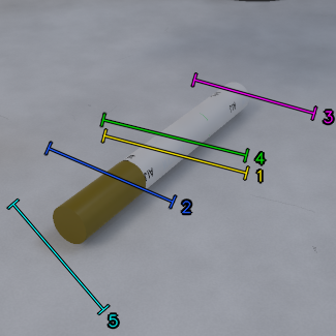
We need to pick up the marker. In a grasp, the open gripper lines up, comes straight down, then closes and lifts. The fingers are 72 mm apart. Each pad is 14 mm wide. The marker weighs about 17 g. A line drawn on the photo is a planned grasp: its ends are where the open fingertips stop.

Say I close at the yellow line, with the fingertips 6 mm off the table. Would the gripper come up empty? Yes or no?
No
